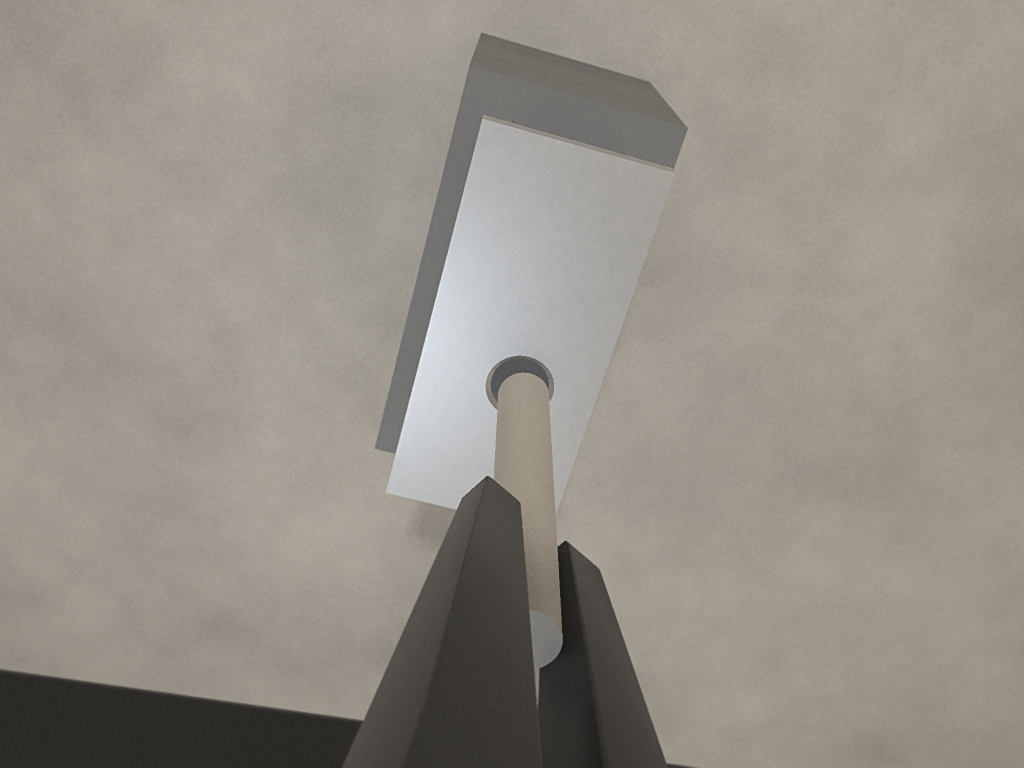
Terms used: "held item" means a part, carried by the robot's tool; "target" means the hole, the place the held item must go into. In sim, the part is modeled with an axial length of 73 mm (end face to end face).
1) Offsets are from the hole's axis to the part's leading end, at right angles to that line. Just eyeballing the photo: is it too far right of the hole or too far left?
It's too far right.
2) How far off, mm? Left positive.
-0.7 mm
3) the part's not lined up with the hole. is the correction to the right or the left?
to the left
